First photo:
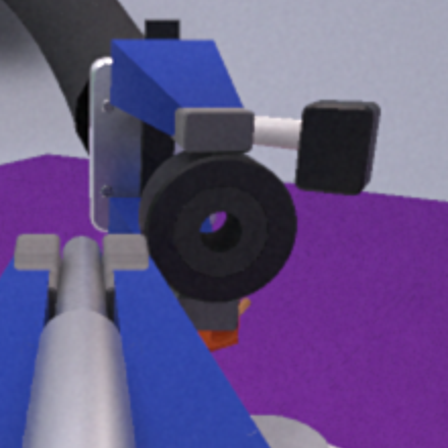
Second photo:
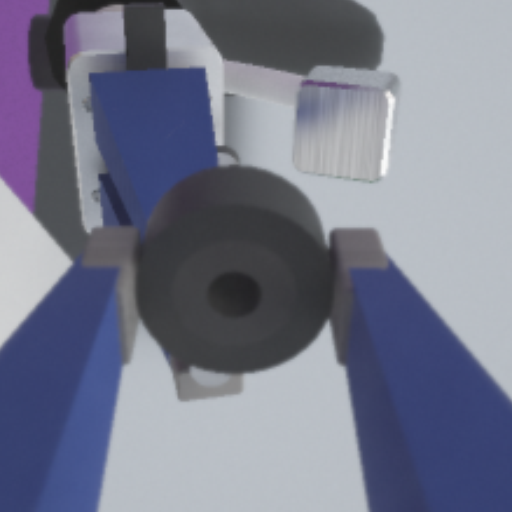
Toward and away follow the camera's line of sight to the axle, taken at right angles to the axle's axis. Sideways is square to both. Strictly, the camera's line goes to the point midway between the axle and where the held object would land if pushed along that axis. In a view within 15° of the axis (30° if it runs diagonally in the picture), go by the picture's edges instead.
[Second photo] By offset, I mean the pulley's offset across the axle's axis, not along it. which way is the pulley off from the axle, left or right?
right
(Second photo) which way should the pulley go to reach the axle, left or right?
left
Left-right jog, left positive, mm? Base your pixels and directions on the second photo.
3.9 mm
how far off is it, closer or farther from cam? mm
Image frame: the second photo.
closer, 30.9 mm
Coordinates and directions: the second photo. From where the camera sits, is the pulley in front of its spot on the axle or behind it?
in front
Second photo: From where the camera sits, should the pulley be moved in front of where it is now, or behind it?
behind
